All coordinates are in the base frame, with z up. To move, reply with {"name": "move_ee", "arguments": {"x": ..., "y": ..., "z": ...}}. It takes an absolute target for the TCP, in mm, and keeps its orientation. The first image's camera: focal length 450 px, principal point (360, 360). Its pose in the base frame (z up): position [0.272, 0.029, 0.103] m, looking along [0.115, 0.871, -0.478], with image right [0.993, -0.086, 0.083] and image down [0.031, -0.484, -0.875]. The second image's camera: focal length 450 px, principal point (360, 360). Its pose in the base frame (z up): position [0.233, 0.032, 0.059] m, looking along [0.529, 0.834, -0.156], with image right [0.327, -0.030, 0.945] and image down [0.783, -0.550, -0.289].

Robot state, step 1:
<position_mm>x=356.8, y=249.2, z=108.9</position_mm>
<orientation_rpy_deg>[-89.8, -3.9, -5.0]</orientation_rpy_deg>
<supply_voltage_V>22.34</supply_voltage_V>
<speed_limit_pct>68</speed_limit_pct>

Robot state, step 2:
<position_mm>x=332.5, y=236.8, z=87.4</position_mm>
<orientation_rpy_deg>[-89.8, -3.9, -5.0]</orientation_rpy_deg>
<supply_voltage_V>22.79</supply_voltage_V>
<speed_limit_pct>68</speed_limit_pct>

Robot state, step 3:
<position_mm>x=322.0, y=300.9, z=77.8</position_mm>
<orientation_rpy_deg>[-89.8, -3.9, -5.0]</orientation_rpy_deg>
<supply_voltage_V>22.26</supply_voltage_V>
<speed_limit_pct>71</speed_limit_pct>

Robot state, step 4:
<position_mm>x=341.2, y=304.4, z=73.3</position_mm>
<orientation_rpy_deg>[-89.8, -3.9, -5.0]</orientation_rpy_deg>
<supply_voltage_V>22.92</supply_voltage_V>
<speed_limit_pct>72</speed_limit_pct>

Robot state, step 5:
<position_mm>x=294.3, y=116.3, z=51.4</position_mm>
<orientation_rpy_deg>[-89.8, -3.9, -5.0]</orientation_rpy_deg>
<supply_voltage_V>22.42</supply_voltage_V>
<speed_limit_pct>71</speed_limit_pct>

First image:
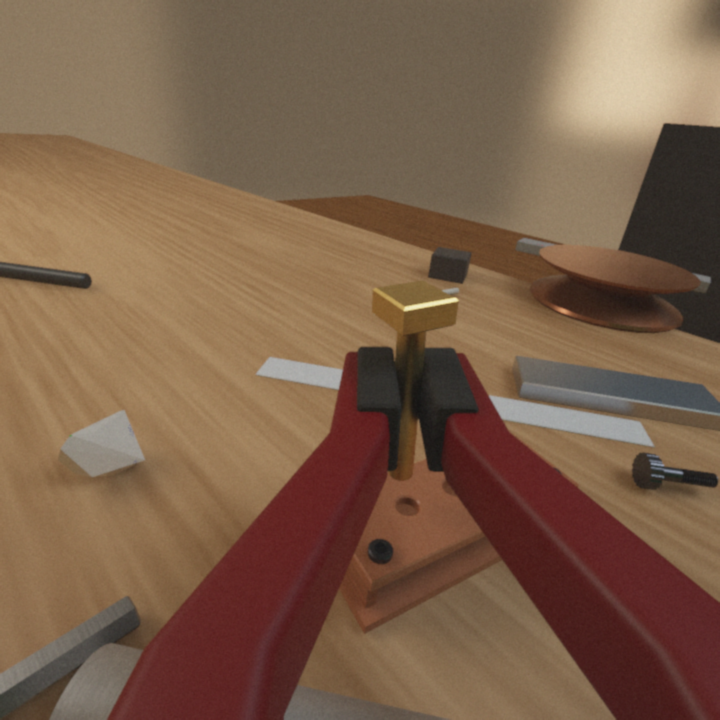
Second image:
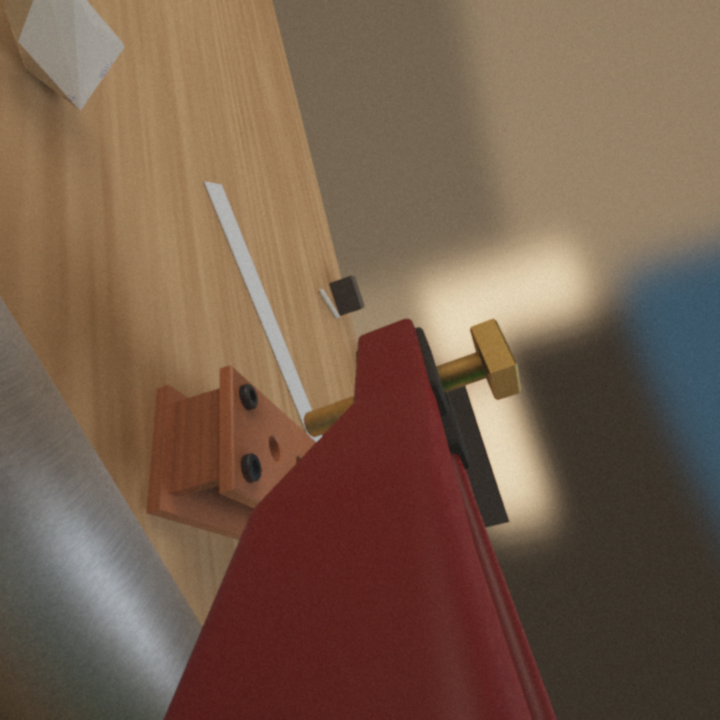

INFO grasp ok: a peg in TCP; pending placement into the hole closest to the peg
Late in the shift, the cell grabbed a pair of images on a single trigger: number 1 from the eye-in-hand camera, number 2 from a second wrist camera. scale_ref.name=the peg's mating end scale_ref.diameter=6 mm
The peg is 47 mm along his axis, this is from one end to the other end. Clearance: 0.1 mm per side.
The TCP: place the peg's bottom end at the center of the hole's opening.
{"name": "move_ee", "arguments": {"x": 297.0, "y": 115.0, "z": 42.1}}
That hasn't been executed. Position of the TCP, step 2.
x=332.5, y=236.8, z=87.4
